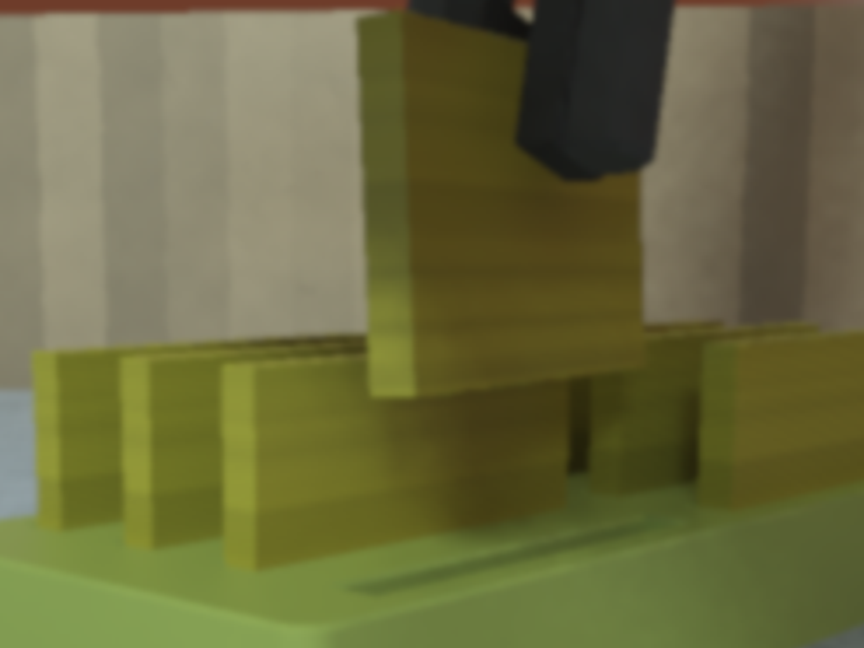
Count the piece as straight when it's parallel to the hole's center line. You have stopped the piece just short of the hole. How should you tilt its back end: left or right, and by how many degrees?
Right, 3°

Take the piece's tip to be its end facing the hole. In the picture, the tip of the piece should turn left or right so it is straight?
left

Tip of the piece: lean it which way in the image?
Left

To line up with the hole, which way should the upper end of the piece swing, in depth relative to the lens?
Toward the lens

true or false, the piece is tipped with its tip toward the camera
true

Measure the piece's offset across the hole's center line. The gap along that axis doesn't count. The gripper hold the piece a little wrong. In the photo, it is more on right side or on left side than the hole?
Left side

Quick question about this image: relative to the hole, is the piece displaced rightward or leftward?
It's displaced leftward.

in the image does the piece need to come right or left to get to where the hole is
right
